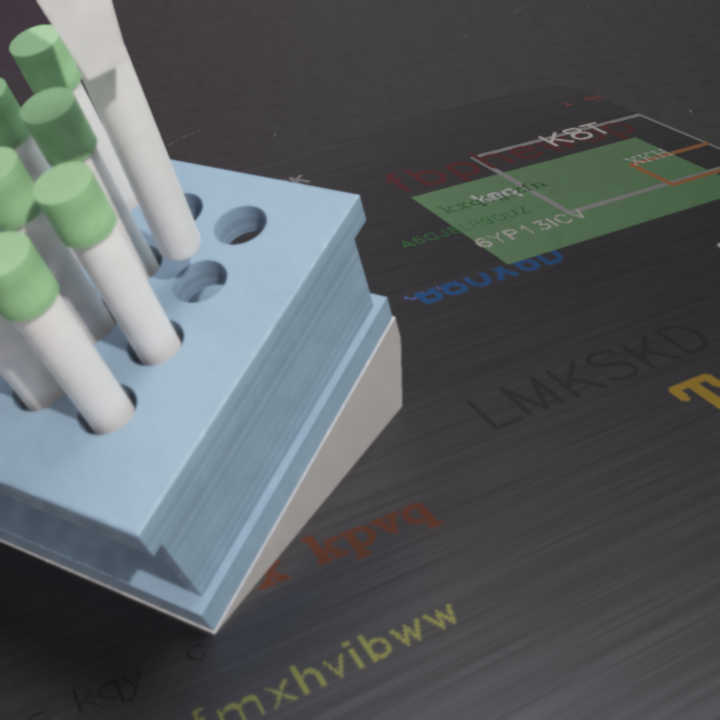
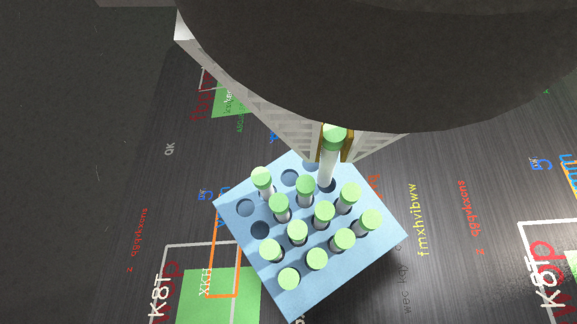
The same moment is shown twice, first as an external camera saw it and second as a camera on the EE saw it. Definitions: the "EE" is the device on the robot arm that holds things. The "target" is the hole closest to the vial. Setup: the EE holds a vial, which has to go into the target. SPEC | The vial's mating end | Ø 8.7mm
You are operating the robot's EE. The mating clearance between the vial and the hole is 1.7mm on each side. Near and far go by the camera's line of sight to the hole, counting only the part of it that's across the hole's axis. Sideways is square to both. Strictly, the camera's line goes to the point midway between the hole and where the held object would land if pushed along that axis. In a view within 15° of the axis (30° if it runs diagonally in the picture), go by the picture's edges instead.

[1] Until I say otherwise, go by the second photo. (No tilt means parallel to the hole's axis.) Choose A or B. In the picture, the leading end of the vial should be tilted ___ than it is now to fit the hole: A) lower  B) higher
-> B
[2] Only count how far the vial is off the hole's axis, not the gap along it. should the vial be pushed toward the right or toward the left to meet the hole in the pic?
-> toward the right
